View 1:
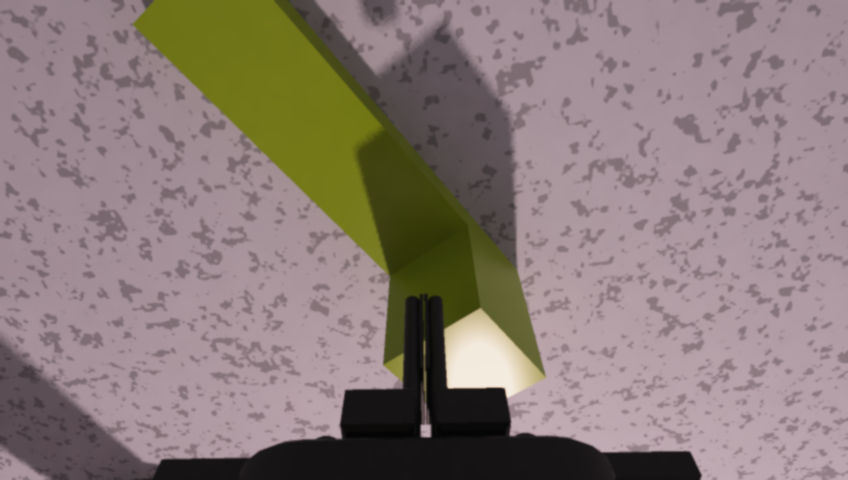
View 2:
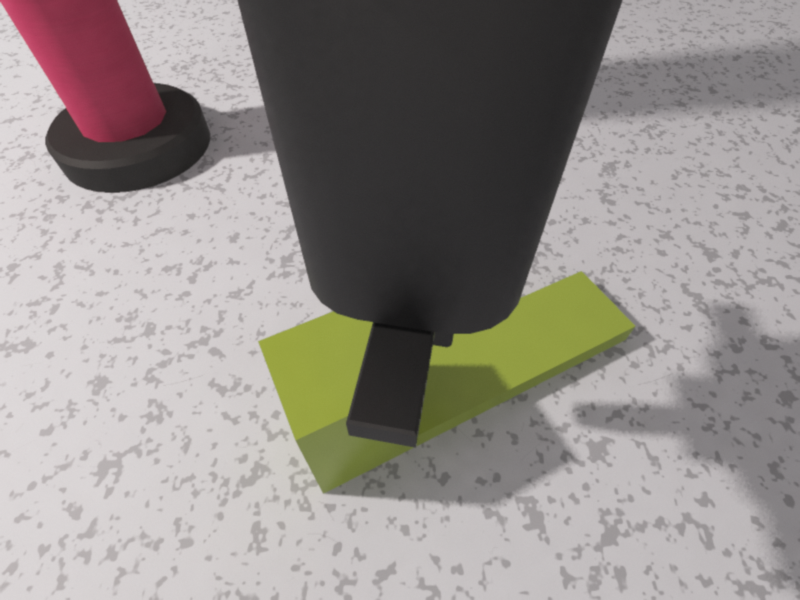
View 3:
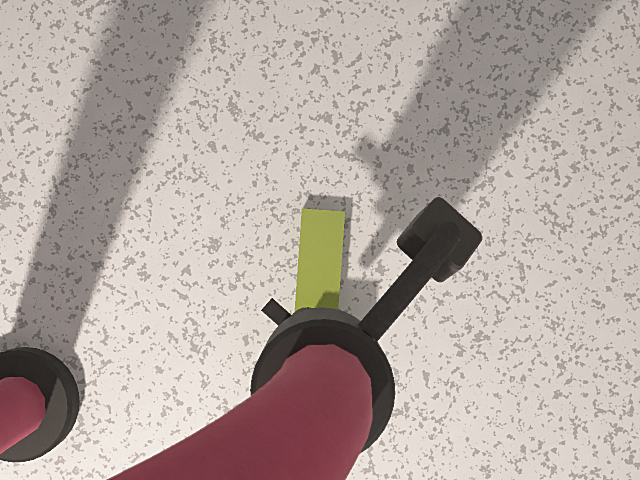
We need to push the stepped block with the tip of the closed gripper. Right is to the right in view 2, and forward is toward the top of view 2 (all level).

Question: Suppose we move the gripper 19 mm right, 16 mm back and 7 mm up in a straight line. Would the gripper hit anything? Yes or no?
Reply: No
